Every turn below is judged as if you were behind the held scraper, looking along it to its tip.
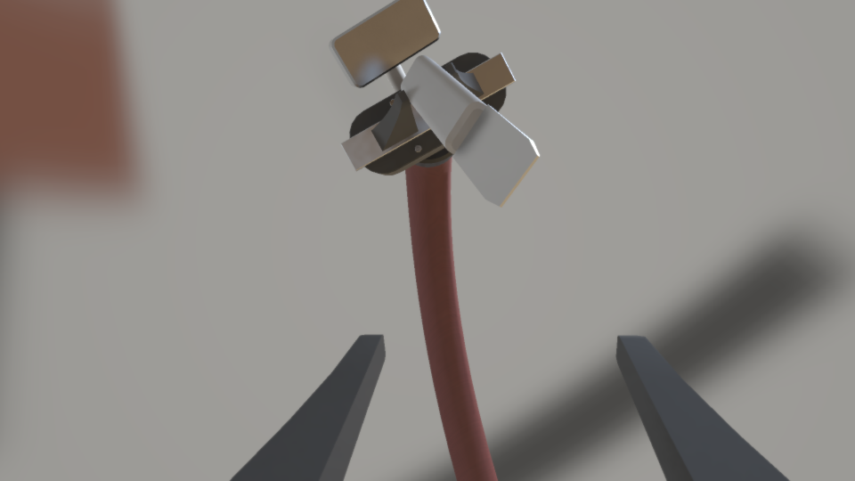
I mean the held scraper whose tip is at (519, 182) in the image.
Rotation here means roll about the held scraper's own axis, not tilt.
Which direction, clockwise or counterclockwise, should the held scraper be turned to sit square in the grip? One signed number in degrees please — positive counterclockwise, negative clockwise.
31

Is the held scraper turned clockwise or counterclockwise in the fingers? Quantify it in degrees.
Clockwise, 31°
